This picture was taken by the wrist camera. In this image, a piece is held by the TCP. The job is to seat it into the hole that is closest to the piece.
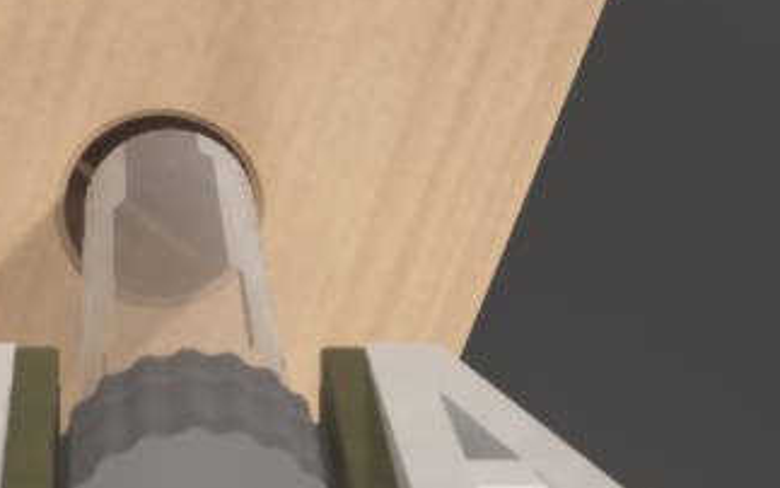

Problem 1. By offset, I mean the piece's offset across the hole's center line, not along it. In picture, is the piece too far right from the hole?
Yes

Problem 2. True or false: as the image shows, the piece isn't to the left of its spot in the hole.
True

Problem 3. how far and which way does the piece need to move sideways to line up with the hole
1 mm left
